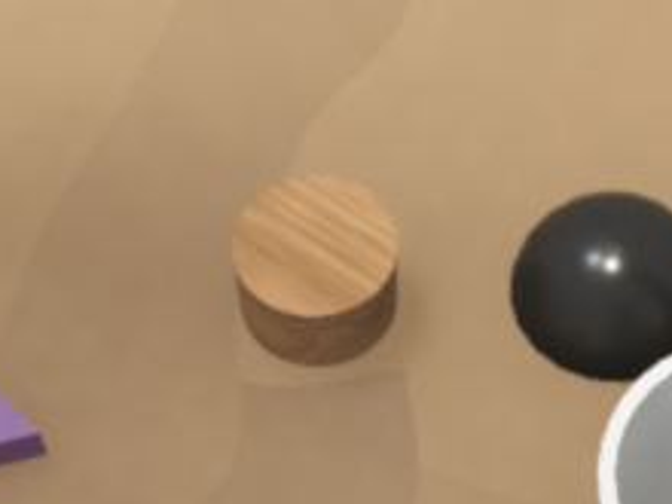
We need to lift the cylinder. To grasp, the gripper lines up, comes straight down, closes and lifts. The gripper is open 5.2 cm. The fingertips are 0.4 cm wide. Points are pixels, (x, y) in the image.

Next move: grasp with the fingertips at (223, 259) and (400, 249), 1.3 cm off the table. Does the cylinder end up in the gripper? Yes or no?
Yes
